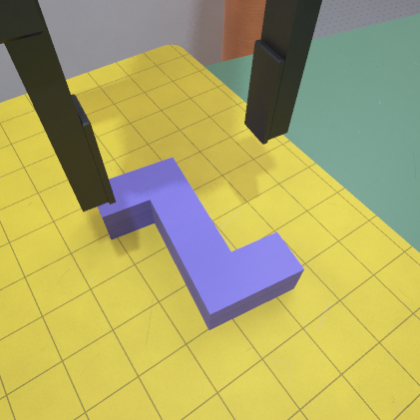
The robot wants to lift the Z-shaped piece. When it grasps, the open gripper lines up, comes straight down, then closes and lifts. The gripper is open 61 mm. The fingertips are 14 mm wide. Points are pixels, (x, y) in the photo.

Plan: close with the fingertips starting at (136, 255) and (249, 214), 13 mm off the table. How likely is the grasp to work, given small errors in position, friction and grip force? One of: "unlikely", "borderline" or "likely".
likely
